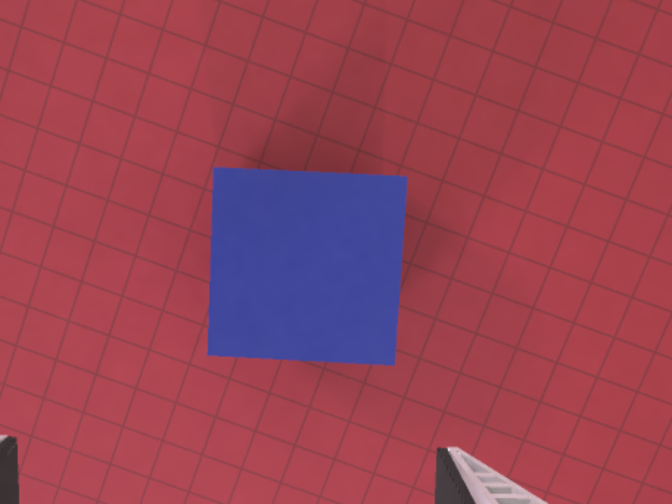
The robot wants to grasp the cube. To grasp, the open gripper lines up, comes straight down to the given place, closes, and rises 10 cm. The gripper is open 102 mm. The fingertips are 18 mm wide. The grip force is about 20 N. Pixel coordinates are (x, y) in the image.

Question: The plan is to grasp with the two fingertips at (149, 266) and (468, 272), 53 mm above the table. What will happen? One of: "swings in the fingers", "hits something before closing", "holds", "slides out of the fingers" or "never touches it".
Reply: holds
